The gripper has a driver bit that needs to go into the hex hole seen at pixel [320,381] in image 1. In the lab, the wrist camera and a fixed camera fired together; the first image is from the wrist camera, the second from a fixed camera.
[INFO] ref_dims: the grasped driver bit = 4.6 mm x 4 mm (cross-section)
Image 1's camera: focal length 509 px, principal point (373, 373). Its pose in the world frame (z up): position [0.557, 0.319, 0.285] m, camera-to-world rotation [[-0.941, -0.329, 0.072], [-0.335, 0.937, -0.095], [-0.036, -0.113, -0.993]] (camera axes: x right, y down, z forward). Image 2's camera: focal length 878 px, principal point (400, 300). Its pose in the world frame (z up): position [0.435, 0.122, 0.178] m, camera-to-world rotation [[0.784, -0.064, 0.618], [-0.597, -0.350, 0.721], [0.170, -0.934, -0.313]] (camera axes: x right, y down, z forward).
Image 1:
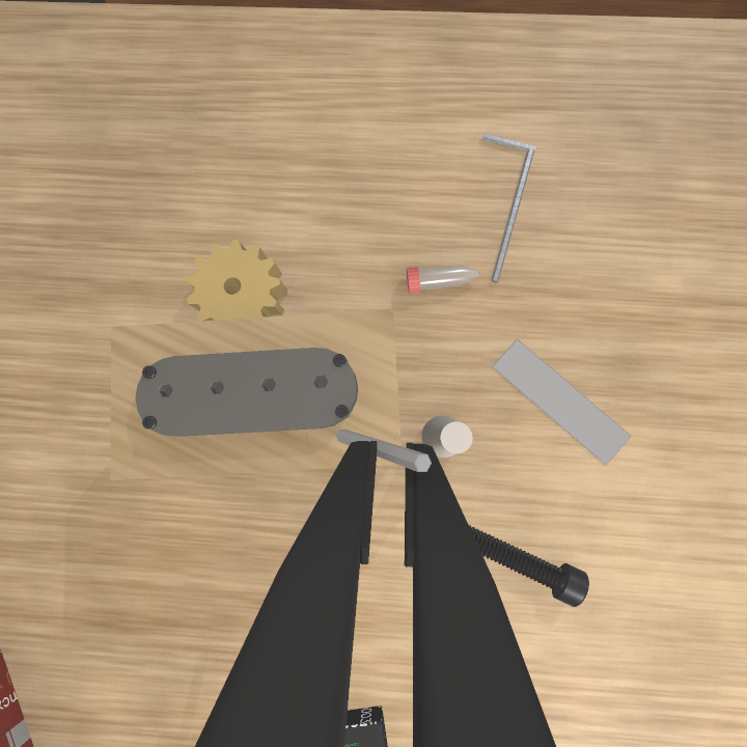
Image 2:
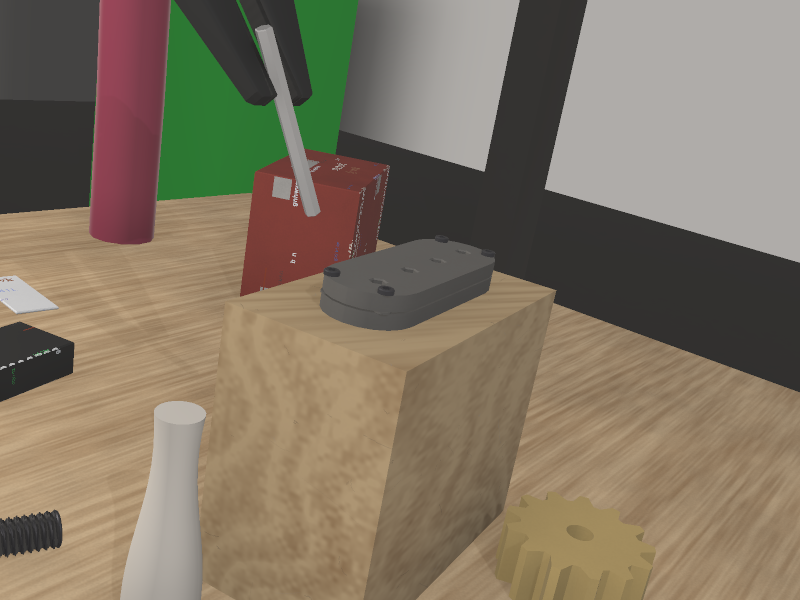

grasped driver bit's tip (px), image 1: (342, 435)
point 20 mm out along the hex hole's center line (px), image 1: (311, 375)
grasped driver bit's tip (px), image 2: (312, 213)
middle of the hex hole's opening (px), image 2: (378, 281)
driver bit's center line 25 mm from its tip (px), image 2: (291, 133)
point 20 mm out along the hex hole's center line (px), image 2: (389, 214)
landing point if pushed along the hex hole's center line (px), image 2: (305, 266)
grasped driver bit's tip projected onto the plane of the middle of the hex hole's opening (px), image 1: (346, 435)
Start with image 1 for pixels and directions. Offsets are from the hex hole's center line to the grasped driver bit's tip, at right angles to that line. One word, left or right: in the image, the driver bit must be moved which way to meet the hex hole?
left
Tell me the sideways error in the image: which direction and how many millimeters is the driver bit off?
Right, 9.7 mm
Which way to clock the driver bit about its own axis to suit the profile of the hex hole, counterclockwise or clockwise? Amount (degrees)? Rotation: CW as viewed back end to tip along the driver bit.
6° counterclockwise
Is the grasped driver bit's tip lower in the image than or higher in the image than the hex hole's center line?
lower
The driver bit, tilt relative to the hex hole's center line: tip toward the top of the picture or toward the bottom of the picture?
up
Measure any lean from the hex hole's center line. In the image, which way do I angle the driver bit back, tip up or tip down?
Tip down
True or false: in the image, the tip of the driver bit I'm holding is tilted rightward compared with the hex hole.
False
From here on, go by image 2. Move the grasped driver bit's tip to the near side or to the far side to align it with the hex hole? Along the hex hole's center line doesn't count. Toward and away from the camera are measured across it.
near side
